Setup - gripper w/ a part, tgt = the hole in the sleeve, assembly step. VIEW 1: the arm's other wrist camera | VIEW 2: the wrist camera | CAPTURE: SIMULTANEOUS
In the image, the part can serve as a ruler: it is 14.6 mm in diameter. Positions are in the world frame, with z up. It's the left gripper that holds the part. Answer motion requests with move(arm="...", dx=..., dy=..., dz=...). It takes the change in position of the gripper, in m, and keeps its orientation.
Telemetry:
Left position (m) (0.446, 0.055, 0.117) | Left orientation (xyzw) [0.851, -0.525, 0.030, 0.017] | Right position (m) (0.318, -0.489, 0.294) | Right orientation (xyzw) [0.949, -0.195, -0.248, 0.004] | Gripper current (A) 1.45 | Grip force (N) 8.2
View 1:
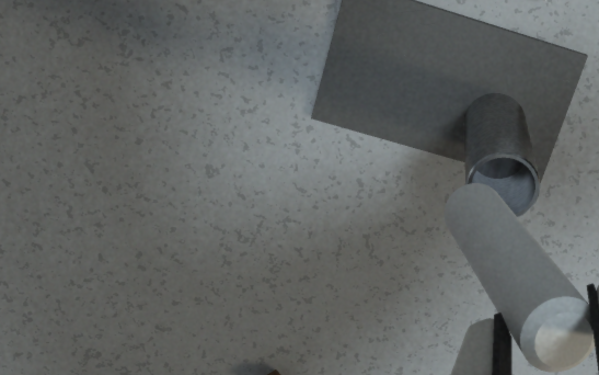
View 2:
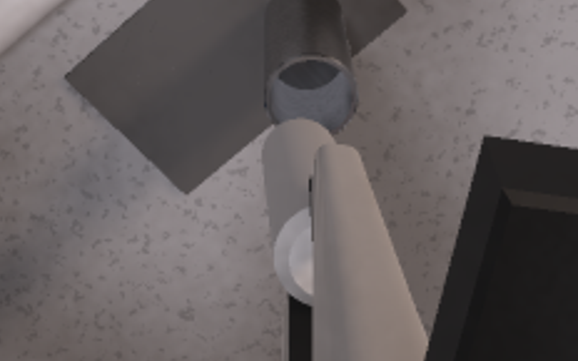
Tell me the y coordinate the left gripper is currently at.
0.055 m
